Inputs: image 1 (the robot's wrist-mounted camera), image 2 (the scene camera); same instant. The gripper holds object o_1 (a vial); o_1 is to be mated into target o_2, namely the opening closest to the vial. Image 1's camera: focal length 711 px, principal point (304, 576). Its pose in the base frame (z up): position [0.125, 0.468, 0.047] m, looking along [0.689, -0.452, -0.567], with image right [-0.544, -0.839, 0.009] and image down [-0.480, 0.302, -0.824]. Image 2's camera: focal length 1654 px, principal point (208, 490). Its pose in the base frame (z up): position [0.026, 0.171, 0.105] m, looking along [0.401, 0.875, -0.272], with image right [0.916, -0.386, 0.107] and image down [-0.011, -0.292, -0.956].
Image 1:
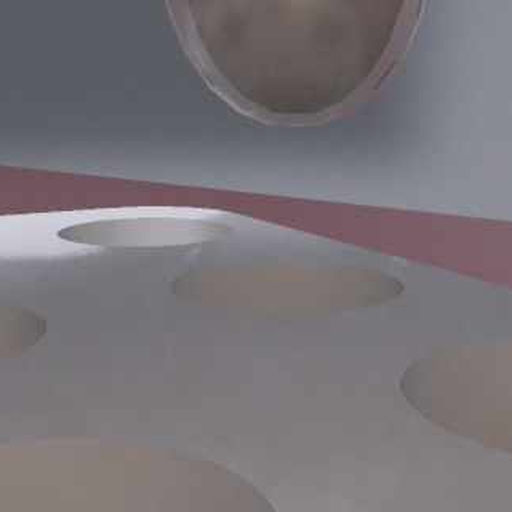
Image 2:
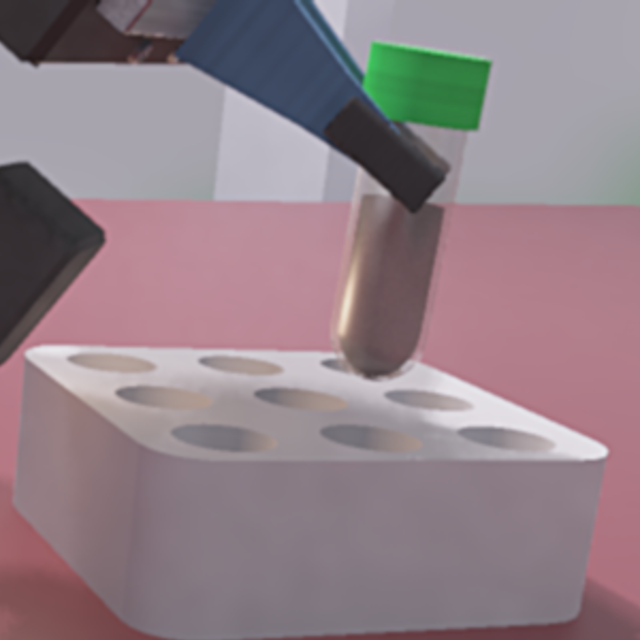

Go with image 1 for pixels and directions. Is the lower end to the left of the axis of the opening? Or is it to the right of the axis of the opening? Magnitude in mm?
0.5 mm right

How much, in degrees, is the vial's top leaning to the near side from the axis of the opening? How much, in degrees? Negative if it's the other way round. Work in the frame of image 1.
-3

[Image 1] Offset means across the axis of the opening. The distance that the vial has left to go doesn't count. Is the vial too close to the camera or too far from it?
Too close
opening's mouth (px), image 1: (287, 283)
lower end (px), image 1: (293, 125)
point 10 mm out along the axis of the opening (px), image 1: (286, 144)
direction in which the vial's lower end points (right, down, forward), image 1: [-0.02, 0.85, 0.53]
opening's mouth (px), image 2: (371, 438)
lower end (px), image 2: (370, 379)
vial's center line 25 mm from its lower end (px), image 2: (395, 246)
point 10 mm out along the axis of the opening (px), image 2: (378, 386)
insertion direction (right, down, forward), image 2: [-0.11, 0.96, 0.27]
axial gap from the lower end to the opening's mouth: 11.3 mm
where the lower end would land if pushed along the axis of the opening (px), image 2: (362, 437)
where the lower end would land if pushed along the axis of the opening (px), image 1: (293, 287)
